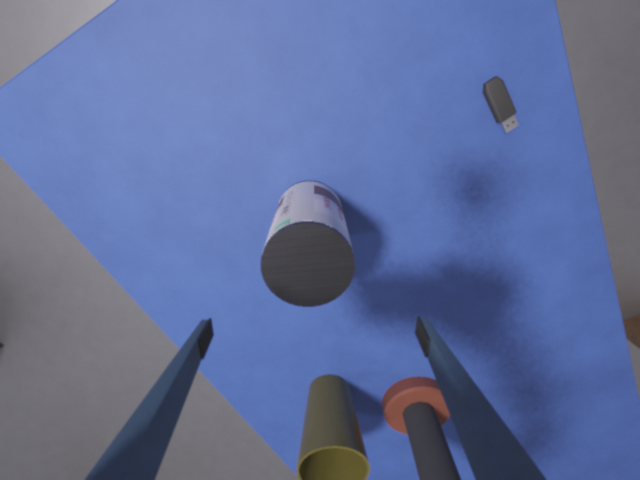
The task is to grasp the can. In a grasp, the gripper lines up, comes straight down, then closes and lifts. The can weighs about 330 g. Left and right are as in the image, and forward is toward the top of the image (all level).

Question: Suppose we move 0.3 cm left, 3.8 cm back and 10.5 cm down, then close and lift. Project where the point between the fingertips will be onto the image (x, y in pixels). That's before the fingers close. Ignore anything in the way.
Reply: (311, 282)

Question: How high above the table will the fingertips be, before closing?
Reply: 8.4 cm

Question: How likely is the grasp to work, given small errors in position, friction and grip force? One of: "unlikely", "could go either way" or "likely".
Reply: unlikely

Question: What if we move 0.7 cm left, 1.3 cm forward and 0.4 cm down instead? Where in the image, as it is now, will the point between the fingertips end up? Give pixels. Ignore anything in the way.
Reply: (300, 299)

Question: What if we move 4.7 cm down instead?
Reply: (314, 278)

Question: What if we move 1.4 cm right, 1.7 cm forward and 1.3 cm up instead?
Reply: (345, 313)

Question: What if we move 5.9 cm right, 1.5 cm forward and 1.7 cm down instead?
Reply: (422, 282)

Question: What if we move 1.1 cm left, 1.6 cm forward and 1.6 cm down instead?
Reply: (293, 282)

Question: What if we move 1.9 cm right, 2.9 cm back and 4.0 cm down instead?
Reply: (343, 321)

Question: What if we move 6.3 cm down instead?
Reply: (314, 266)

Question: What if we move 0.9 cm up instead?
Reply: (314, 338)
